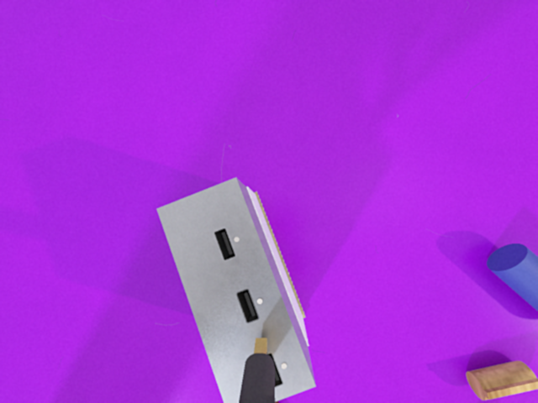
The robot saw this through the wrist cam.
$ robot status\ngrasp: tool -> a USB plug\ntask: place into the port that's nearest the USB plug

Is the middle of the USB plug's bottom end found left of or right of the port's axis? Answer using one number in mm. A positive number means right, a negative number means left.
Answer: -4.8

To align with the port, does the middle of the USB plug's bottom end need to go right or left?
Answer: right

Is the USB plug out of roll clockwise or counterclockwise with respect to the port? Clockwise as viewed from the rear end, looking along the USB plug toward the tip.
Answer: clockwise

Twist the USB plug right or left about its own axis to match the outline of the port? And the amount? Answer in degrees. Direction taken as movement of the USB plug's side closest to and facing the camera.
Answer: 21.9 degrees left

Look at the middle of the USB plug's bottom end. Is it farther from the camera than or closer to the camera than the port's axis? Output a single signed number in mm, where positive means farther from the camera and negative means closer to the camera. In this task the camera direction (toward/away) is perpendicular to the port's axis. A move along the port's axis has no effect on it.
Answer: -7.2

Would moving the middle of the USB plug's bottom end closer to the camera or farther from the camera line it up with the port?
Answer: farther

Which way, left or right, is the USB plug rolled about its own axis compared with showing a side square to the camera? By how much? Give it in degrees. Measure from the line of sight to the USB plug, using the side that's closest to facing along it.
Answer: 3.7 degrees left

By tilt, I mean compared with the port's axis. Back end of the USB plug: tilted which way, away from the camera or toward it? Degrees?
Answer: Away from the camera, 5.1°

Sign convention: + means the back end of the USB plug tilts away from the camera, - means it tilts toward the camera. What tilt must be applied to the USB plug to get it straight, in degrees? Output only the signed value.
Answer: -5.1

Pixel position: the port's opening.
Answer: [271, 370]

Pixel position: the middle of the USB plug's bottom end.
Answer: [261, 352]

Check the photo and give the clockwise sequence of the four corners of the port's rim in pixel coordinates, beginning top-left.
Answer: [259, 357], [271, 352], [283, 383], [271, 388]

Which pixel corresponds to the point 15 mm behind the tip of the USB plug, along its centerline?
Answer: [259, 380]

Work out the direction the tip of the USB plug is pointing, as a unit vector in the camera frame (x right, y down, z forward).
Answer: [0.01, -0.02, 1.00]

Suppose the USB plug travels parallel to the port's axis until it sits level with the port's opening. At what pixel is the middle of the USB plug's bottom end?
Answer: [261, 349]

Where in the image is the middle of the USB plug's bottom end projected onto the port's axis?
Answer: [271, 373]
